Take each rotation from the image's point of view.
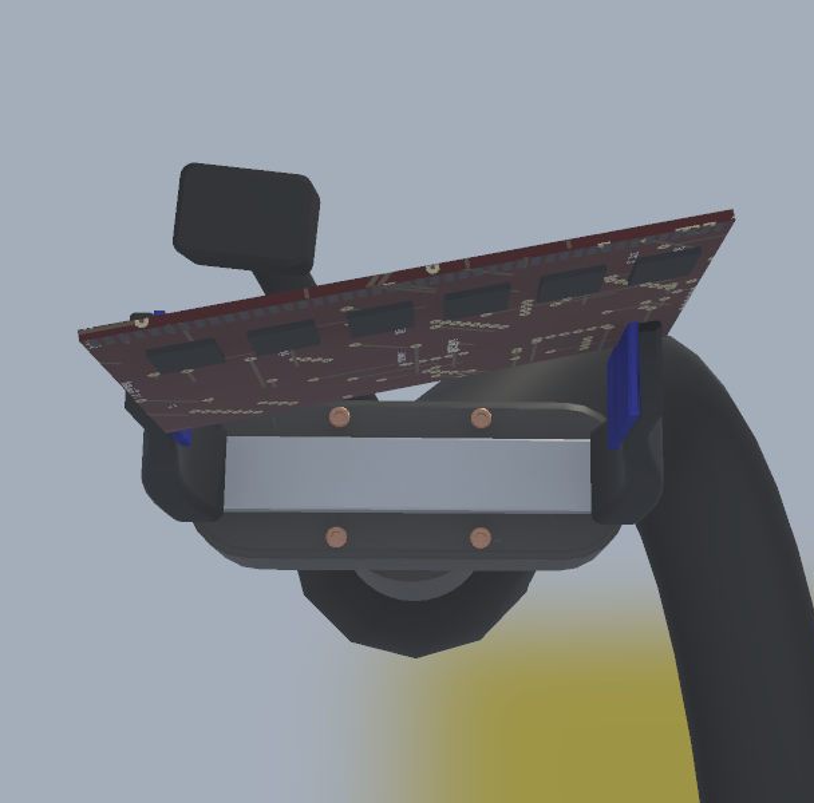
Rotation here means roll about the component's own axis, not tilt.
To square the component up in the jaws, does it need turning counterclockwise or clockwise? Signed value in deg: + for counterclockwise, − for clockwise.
-11.9

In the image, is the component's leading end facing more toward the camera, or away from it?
Toward
